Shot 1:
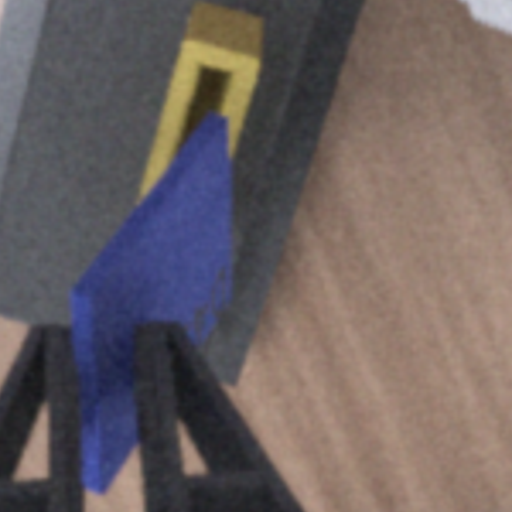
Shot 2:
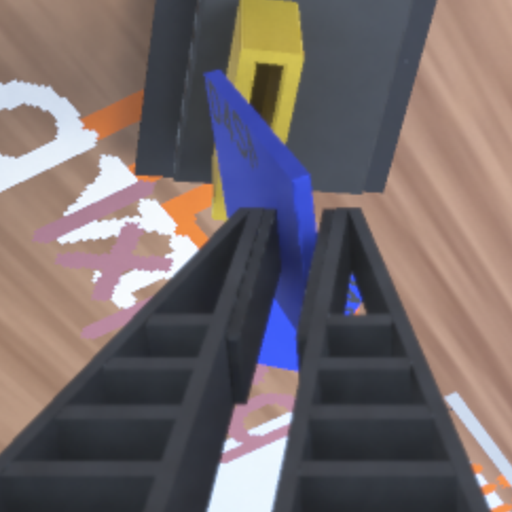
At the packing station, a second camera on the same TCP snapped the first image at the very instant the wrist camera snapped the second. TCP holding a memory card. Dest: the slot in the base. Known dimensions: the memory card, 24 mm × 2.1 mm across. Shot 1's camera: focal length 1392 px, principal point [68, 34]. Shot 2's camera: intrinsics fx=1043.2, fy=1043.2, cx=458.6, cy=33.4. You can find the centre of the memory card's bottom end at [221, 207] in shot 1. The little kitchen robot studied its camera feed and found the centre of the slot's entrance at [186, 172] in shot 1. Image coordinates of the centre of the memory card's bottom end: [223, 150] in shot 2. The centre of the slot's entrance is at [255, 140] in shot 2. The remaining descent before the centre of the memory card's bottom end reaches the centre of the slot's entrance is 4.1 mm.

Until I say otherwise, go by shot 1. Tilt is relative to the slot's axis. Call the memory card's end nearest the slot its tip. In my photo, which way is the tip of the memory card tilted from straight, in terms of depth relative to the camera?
Toward the camera

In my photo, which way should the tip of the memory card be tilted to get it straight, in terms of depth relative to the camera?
Away from the camera

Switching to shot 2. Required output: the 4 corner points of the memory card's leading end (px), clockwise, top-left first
[203, 72], [219, 68], [242, 223], [228, 227]

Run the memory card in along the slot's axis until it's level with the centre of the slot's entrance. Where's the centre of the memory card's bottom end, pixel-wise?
[224, 132]

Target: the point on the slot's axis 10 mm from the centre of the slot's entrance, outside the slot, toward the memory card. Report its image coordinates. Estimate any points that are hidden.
[257, 187]

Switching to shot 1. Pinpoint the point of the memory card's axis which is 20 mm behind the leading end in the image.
[142, 319]

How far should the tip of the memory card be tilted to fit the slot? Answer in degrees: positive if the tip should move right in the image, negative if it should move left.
-17°

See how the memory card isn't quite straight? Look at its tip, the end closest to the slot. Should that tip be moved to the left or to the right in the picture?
Left

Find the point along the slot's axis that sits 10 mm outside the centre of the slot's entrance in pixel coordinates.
[178, 212]

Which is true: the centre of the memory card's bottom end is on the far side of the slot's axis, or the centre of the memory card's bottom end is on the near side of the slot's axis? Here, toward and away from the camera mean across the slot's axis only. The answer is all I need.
Far side

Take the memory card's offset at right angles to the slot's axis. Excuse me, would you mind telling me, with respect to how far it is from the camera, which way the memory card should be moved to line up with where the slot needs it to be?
Nearer the camera

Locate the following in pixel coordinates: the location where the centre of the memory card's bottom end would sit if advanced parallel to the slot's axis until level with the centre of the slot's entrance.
[223, 191]

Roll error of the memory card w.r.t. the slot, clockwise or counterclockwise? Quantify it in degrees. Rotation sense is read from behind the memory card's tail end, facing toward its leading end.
14 degrees counterclockwise

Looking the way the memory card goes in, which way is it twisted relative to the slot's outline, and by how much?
Counterclockwise, 14°

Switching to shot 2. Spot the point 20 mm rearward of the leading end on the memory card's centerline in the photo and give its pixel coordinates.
[275, 220]
